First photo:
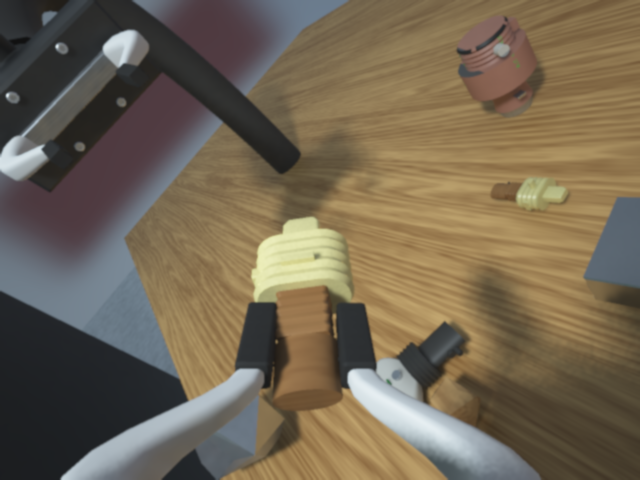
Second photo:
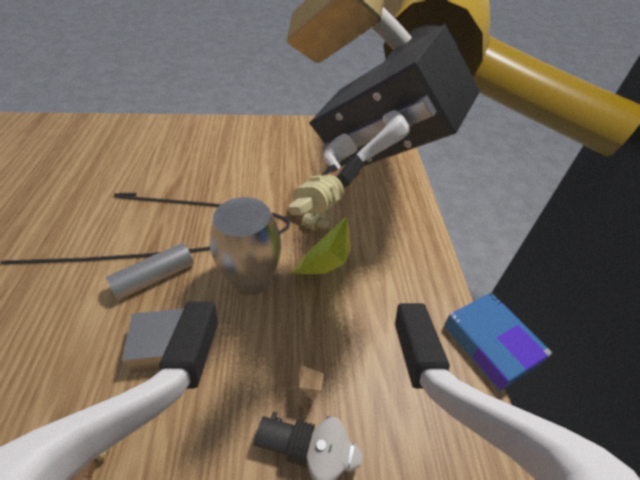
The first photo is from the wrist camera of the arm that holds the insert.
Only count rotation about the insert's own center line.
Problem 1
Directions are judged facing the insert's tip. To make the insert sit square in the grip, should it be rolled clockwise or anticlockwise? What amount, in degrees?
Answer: 10 deg anticlockwise
